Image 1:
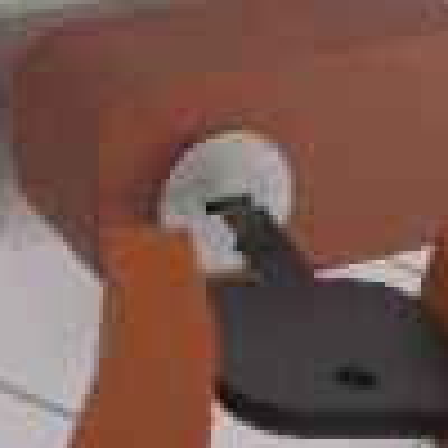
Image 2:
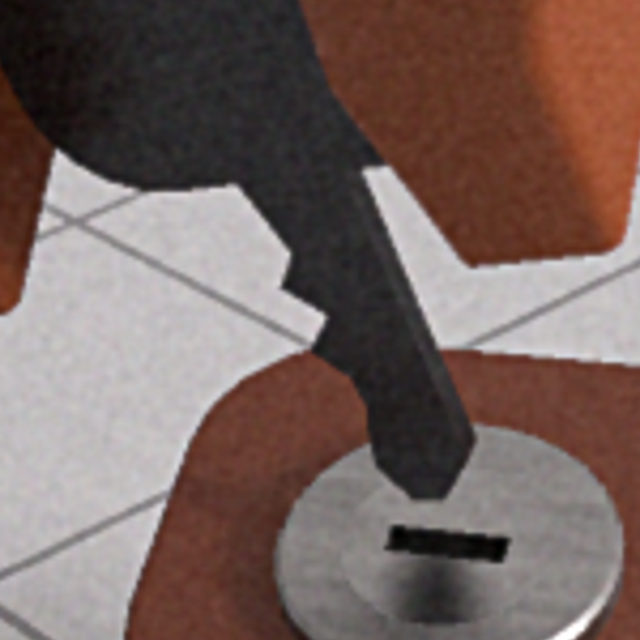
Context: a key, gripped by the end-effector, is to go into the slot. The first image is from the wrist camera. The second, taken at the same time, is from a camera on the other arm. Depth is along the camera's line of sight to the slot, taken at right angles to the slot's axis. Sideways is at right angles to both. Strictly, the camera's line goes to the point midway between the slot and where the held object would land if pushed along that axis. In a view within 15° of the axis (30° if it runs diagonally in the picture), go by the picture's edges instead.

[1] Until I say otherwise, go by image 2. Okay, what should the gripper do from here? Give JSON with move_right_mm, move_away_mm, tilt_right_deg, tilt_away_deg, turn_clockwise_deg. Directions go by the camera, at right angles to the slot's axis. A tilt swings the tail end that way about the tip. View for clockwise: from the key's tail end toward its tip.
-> {"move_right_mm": 0.5, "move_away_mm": -1.4, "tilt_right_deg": 15, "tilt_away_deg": -6, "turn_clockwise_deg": -5}
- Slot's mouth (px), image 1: (228, 204)
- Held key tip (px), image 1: (235, 206)
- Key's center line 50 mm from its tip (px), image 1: (369, 414)
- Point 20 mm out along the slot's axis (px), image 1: (311, 263)
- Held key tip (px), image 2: (434, 489)
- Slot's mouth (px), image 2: (447, 544)
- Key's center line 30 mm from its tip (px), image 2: (250, 82)
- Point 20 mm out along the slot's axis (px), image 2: (428, 296)
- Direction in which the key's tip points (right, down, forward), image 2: [0.39, 0.60, 0.70]
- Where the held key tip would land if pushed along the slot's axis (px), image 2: (437, 529)
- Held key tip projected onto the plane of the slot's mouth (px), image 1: (222, 197)

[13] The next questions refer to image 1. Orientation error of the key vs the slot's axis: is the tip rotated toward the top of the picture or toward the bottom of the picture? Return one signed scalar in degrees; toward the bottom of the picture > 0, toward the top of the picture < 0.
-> -10

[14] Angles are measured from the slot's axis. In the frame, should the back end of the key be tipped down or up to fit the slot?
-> up
